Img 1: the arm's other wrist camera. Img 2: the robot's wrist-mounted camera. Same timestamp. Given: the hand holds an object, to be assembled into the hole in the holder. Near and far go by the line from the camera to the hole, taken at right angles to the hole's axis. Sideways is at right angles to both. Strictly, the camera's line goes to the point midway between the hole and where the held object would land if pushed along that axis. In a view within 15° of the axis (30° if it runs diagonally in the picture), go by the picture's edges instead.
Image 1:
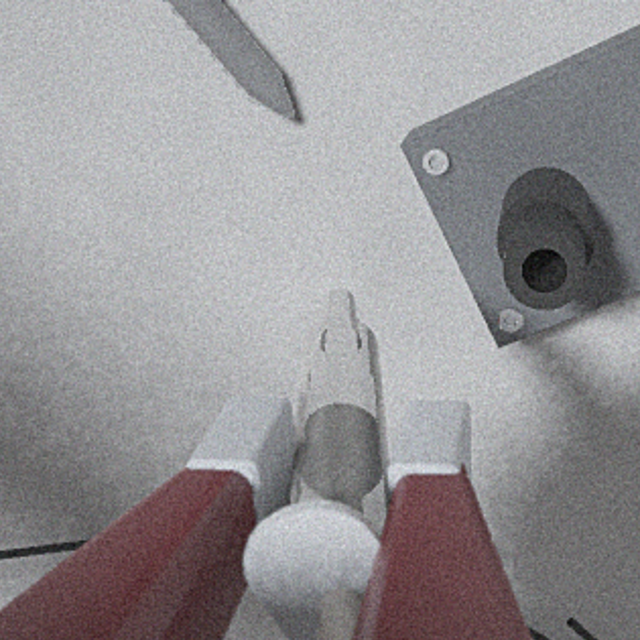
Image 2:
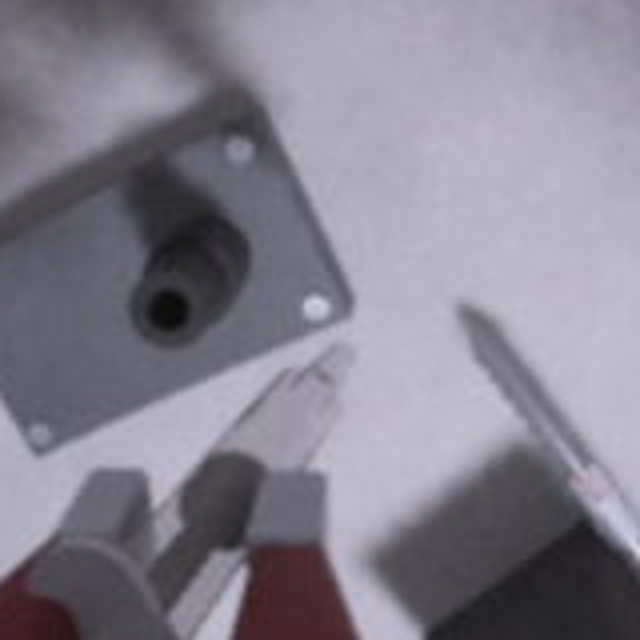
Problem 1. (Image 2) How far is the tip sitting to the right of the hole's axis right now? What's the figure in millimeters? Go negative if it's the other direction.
29
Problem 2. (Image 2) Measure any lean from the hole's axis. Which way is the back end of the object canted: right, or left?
It's canted left.
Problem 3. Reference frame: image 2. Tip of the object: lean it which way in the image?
Left
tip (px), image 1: [340, 302]
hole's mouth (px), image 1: [544, 271]
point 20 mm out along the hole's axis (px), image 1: [543, 311]
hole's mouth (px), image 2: [168, 310]
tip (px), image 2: [342, 355]
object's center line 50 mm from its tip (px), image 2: [229, 499]
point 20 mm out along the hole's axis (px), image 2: [140, 346]
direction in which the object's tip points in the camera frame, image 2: [0.20, -0.48, 0.85]
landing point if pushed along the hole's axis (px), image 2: [350, 316]
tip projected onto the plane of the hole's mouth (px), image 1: [362, 261]
